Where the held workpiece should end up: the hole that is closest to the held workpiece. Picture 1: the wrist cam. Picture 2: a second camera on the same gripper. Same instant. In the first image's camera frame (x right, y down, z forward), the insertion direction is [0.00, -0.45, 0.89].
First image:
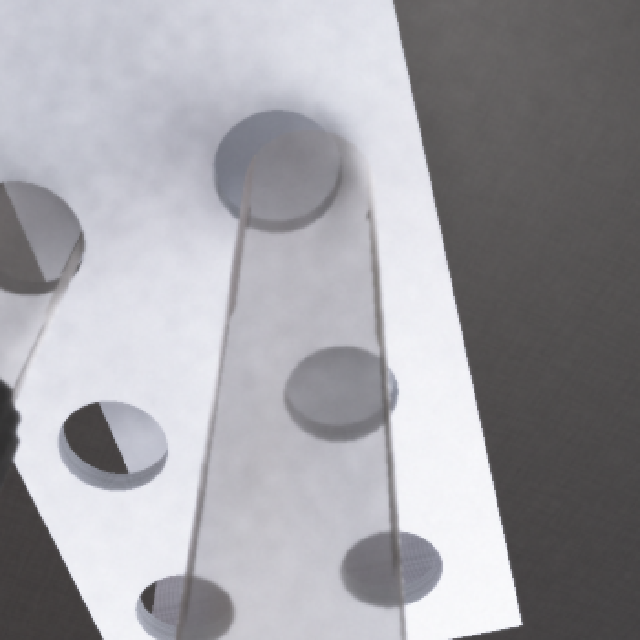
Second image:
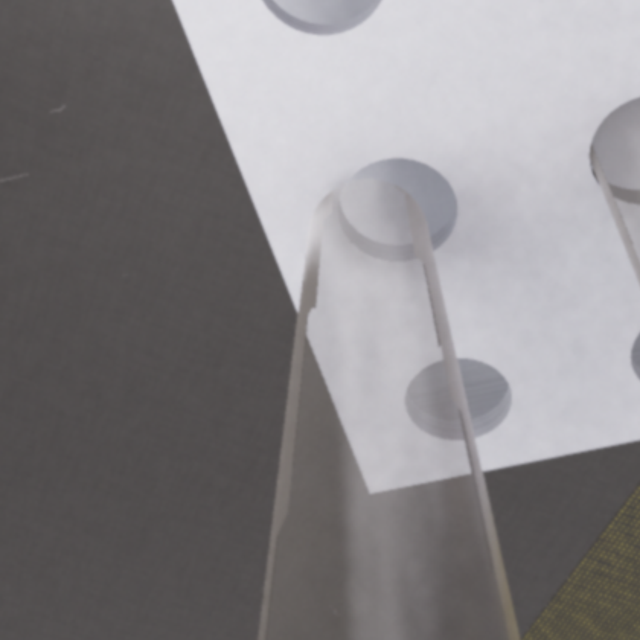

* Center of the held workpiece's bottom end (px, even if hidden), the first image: [309, 185]
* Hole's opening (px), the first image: [277, 173]
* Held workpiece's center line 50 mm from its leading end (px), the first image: [301, 381]
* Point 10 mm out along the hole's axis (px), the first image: [277, 193]
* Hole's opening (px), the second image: [397, 211]
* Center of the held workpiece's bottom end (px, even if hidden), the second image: [368, 234]
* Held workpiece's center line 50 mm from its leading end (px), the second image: [374, 366]
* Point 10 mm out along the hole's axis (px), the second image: [397, 238]
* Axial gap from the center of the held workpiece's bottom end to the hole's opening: 7.7 mm
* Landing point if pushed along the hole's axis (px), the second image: [369, 213]
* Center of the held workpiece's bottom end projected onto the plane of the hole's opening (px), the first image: [308, 170]

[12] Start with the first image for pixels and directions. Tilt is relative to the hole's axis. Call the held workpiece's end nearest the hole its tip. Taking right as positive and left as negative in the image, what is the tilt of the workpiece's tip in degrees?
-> 4°

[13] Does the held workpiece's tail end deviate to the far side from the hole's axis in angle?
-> Yes

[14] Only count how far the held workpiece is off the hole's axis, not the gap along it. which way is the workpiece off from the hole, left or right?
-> right

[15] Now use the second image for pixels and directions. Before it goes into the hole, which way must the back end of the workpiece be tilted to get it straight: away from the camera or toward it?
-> The back end must be tilted 11° away from the camera.

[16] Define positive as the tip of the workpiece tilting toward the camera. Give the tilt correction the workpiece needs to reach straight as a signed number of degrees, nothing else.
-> 11

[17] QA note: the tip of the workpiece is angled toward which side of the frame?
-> Left

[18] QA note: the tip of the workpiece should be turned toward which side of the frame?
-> Right
